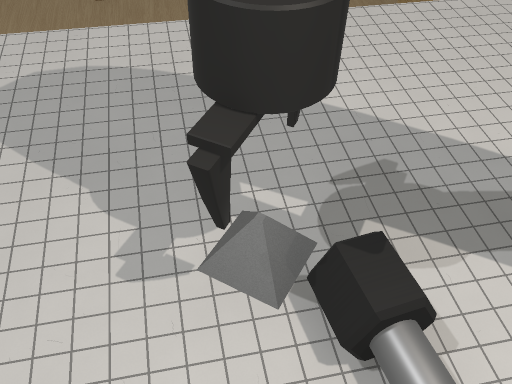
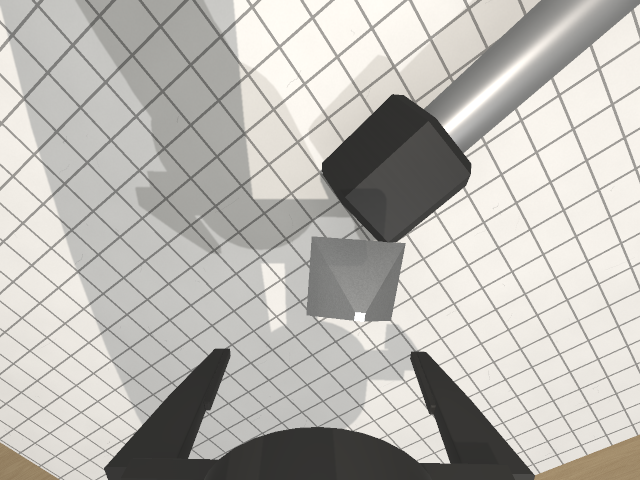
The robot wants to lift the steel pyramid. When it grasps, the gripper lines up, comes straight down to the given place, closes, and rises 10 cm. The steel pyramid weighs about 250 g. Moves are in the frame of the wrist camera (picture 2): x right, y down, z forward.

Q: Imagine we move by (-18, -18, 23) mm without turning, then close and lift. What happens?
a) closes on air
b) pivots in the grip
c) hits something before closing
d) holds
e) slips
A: c

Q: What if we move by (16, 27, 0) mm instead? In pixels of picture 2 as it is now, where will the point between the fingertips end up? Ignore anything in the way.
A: (357, 414)

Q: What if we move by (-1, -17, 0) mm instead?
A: (317, 314)

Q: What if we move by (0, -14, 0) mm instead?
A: (320, 320)

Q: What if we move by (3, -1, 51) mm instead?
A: (324, 320)

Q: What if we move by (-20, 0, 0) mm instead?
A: (274, 353)

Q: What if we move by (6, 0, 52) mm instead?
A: (331, 322)

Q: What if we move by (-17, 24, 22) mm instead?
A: (286, 385)
